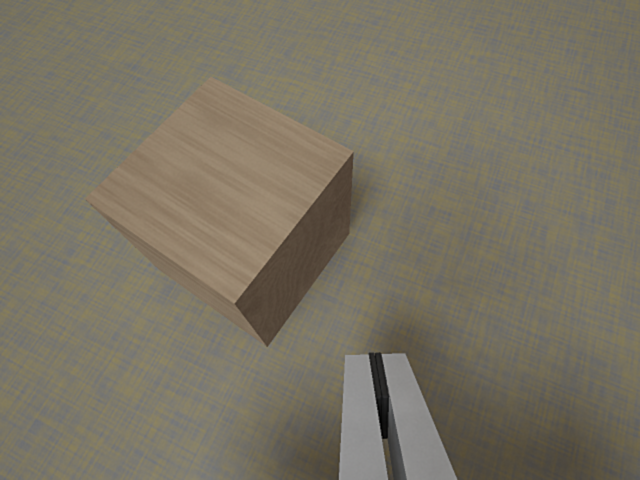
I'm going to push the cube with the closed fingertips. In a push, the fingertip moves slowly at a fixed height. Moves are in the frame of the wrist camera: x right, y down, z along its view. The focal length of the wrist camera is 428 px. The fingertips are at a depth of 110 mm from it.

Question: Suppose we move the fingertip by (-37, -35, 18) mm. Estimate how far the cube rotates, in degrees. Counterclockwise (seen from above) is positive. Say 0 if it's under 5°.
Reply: -14

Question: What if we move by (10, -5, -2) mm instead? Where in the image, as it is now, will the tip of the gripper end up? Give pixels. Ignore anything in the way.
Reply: (415, 355)

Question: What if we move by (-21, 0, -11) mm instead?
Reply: (291, 386)

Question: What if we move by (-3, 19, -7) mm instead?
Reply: (364, 461)

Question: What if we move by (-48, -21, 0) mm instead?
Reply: (186, 291)
